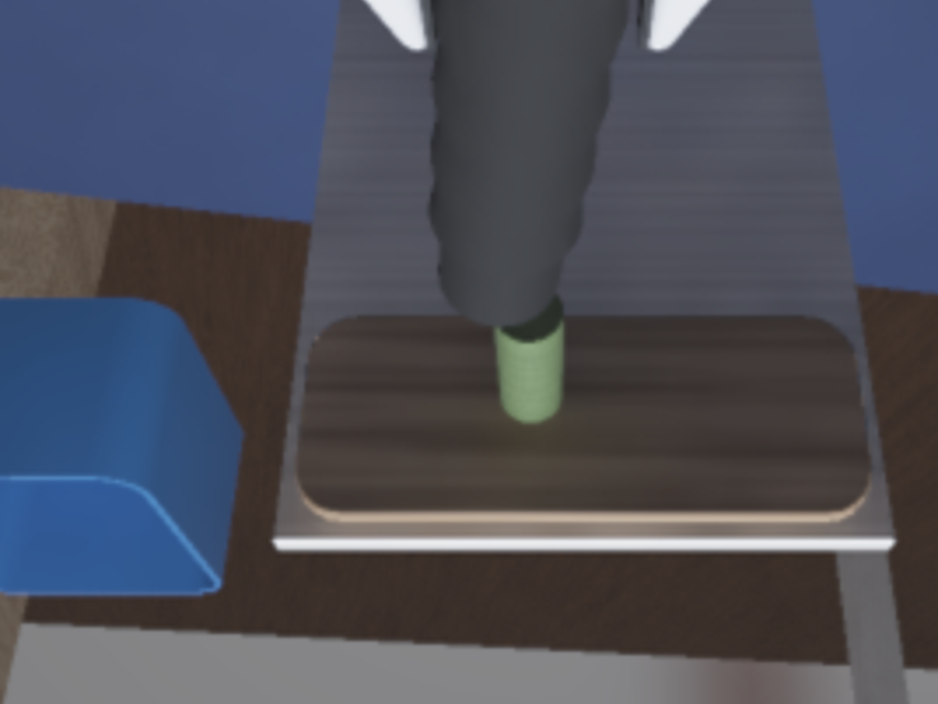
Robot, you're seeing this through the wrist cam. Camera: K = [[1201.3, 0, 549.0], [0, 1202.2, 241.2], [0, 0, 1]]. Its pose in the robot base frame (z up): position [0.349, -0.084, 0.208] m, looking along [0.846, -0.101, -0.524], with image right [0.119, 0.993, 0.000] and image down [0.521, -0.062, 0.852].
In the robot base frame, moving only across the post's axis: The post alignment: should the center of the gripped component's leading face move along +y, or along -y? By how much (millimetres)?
+y, 4 mm
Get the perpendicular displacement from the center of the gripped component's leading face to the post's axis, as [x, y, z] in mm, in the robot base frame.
[0.5, 3.8, 0.4]
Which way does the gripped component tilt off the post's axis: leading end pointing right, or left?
left
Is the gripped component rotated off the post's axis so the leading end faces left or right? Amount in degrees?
left, 5°
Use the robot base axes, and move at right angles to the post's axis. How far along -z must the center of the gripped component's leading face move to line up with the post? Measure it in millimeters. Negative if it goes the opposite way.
0
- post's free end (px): (528, 311)
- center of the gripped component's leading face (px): (498, 274)
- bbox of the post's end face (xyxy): [493, 281, 563, 342]
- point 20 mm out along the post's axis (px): (526, 235)
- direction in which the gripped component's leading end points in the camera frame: [-0.10, 0.52, 0.85]
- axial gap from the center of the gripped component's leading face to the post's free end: 10 mm
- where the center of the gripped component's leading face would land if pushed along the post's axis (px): (501, 309)
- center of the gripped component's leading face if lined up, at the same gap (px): (527, 276)
